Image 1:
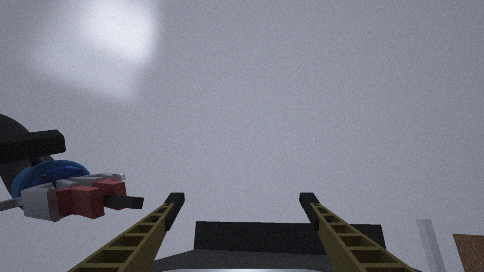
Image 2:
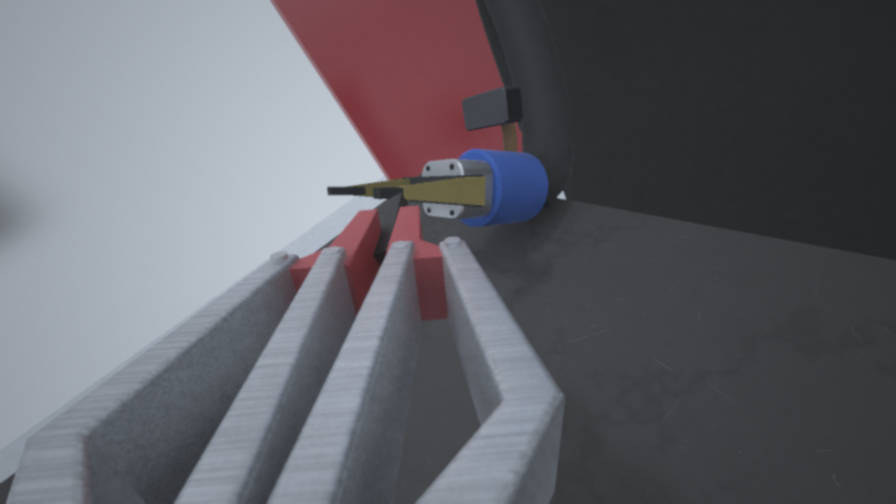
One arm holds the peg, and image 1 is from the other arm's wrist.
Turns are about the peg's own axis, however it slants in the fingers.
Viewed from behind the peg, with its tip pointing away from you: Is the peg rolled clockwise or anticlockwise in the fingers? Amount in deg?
Anticlockwise, 24°
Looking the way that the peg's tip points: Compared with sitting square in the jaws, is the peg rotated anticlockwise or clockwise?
Anticlockwise
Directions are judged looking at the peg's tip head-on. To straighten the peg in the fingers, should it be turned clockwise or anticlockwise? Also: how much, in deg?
Anticlockwise, 24°
